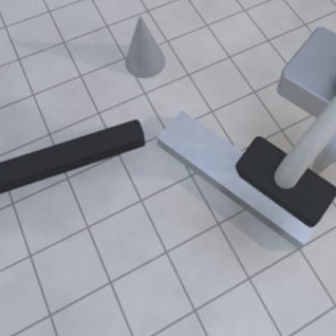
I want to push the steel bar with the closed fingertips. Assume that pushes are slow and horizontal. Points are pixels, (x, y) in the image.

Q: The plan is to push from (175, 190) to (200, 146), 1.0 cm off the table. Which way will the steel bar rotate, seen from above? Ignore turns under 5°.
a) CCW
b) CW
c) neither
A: b
